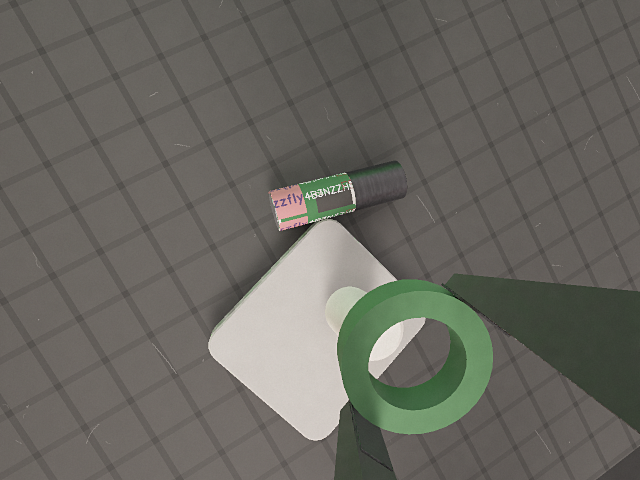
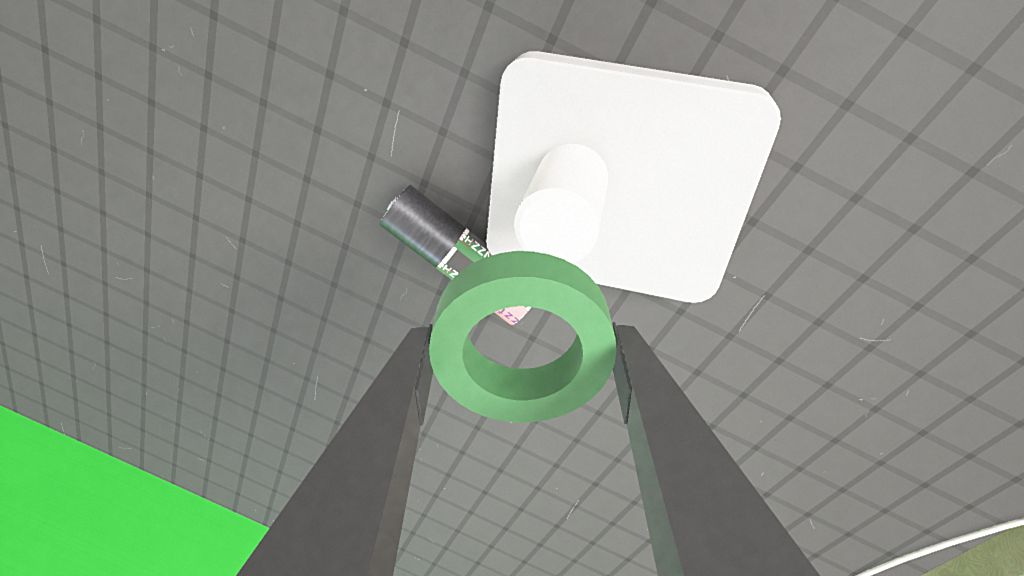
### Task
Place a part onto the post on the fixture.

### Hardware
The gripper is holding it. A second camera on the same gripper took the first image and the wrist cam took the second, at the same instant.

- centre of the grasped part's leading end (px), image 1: (406, 346)
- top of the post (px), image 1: (376, 331)
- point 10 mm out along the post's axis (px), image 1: (384, 337)
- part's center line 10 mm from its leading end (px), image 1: (416, 362)
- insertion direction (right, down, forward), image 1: [-0.18, -0.01, 0.98]
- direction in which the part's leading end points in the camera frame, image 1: [-0.06, -0.17, 0.98]
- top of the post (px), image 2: (554, 231)
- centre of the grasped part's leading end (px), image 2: (522, 325)
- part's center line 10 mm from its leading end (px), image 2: (522, 351)
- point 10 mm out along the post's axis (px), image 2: (549, 246)
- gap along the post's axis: 3.97 cm
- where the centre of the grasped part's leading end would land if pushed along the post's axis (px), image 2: (547, 249)
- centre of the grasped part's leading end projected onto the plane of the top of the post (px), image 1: (366, 318)
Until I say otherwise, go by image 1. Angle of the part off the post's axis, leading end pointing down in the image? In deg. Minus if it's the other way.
-9
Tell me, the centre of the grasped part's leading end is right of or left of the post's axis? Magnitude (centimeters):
0.40 cm left
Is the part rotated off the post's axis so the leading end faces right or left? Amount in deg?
7 degrees right
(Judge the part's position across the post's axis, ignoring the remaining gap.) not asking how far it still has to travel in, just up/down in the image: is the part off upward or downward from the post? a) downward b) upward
b
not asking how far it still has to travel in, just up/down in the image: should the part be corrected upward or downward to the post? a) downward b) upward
a
